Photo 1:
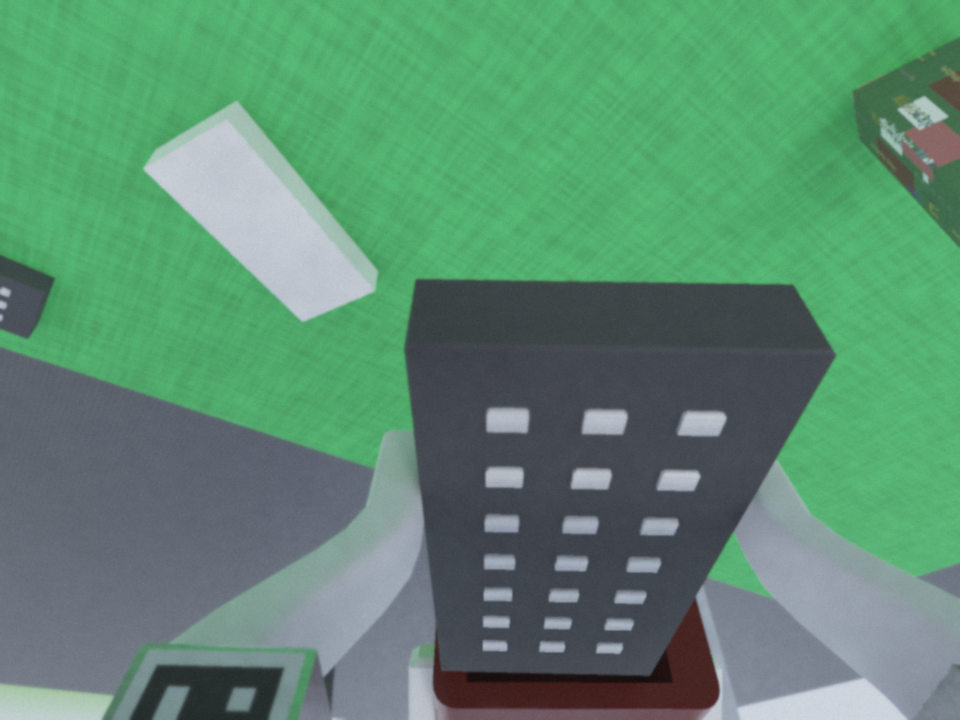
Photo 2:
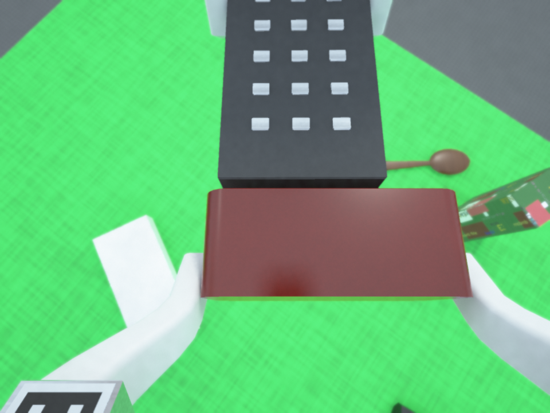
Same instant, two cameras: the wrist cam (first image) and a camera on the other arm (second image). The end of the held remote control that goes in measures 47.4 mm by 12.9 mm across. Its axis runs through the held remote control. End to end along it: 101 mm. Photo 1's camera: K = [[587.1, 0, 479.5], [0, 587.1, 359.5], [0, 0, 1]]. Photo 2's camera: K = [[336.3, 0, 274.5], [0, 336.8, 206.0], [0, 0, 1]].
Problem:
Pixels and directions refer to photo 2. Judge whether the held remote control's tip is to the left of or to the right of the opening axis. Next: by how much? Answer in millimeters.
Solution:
6.0 mm left
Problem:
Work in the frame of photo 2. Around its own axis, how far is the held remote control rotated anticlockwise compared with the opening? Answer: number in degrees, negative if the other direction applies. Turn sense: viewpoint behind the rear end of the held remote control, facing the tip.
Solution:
-1
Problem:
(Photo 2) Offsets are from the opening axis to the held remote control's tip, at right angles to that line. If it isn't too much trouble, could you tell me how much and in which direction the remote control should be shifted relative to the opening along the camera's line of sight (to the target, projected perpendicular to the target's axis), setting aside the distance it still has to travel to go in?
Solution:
0.9 mm away from the camera
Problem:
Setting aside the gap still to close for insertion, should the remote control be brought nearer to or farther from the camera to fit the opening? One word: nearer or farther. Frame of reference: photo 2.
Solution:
farther
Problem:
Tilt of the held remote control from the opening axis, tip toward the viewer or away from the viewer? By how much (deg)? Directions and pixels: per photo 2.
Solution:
1° away
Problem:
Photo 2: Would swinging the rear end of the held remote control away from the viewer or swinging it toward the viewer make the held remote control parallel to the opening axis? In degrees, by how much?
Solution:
1° away
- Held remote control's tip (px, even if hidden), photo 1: x=543, y=644
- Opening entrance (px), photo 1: x=566, y=651
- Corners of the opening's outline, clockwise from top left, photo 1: x=467, y=622, x=660, y=623, x=673, y=683, x=466, y=682
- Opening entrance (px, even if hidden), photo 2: x=321, y=203
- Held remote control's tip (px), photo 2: x=300, y=186
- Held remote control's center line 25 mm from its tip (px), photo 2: x=299, y=112
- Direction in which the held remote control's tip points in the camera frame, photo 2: [0.00, 0.96, -0.29]
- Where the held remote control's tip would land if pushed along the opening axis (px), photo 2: x=301, y=202
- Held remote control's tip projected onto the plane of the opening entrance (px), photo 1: x=542, y=652
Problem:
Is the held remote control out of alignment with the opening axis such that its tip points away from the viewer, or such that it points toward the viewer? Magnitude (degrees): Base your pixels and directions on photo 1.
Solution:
0°
